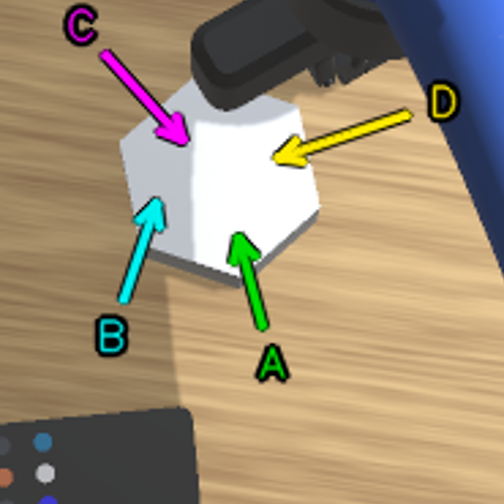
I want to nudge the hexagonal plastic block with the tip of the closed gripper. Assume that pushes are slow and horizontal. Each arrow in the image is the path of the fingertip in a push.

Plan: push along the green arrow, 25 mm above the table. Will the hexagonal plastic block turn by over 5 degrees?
No.
